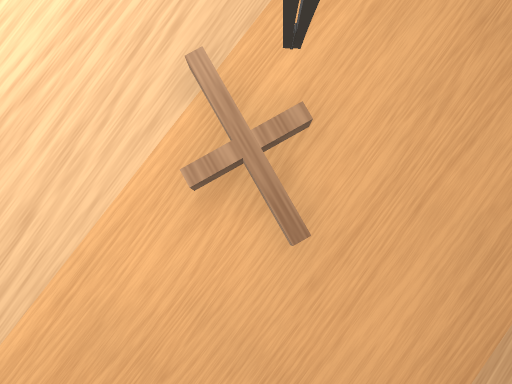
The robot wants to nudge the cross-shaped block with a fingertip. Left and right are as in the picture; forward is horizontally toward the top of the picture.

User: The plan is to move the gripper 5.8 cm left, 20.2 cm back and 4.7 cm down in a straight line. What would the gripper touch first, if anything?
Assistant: The cross-shaped block
